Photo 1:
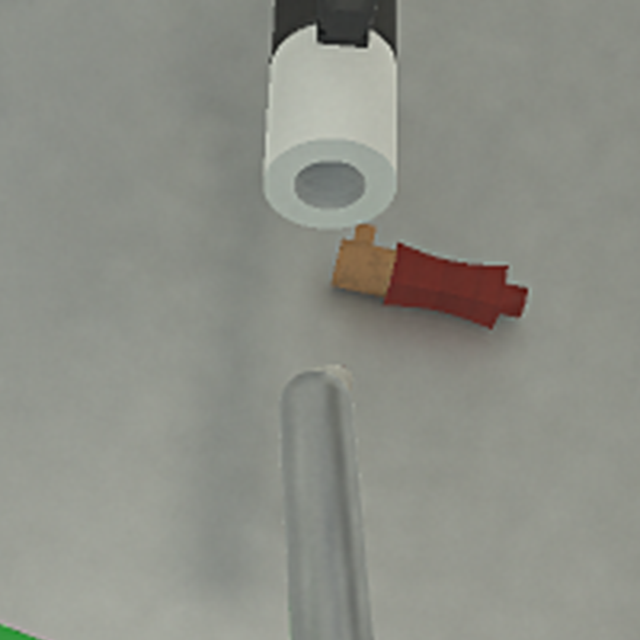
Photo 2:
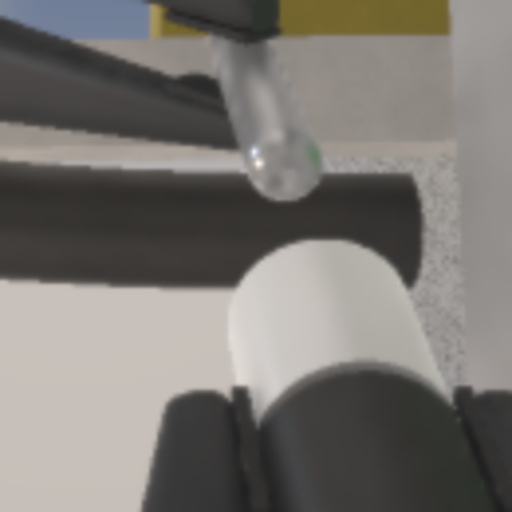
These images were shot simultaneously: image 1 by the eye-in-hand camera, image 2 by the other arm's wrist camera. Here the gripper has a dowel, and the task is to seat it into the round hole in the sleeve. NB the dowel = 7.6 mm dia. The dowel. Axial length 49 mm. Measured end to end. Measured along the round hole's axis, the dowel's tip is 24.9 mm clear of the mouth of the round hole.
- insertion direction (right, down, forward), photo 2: [0.01, 0.40, -0.92]
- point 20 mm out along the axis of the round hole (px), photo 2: (286, 208)
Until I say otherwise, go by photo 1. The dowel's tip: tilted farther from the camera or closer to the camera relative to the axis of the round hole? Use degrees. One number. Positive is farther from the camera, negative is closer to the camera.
-1
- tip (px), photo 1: (312, 376)
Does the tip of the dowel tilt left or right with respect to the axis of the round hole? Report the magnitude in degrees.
left, 5°
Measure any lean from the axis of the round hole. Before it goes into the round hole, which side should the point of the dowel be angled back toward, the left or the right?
It should be angled back toward the right.
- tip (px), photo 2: (289, 175)
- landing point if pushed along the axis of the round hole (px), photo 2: (330, 308)
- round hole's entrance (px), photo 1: (329, 185)
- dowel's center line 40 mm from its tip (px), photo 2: (244, 59)
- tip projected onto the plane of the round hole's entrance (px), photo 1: (319, 190)
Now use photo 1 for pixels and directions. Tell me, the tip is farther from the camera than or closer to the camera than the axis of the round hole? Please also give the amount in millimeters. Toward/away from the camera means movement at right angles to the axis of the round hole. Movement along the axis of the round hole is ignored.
farther, 0.8 mm
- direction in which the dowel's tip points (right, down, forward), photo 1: [0.00, -0.87, 0.49]
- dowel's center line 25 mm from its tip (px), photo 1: (329, 604)
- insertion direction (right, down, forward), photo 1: [0.09, -0.87, 0.49]
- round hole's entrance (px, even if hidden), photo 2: (318, 319)
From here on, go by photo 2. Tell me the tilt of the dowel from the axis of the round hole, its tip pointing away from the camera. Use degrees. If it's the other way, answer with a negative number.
-5
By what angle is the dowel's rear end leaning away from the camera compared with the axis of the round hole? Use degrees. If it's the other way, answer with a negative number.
5
